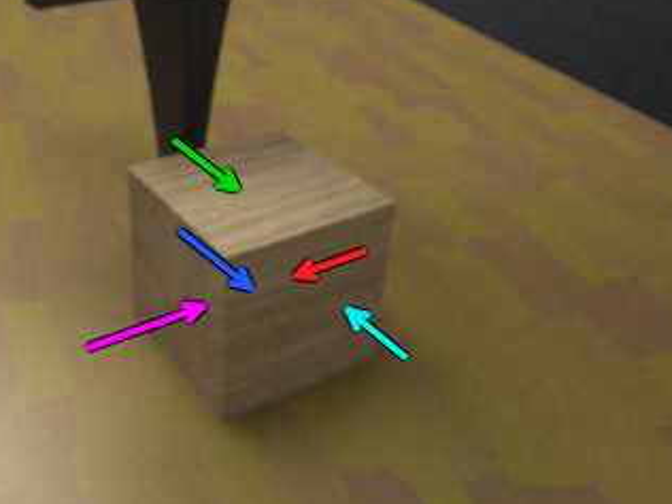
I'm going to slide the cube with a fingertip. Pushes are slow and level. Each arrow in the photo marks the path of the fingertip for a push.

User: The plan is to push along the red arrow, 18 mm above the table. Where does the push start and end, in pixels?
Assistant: From (364, 251) to (296, 275)

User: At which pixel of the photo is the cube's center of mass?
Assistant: (252, 264)

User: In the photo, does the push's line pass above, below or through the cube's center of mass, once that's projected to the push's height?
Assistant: Through it

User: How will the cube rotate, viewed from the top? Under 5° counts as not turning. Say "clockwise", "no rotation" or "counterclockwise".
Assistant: no rotation
